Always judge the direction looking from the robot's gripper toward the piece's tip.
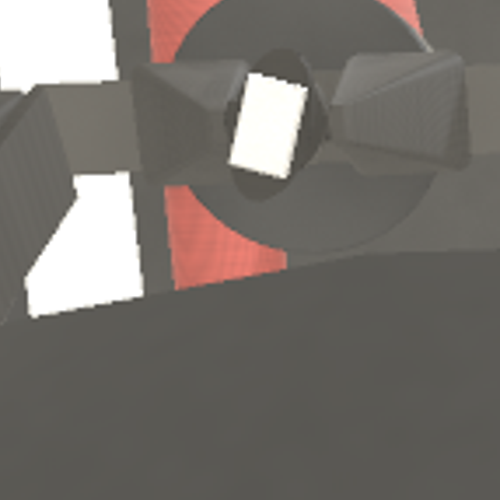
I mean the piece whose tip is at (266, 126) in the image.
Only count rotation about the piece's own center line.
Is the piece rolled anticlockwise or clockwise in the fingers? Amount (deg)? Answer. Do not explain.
Anticlockwise, 18°
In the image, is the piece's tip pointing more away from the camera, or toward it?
Toward
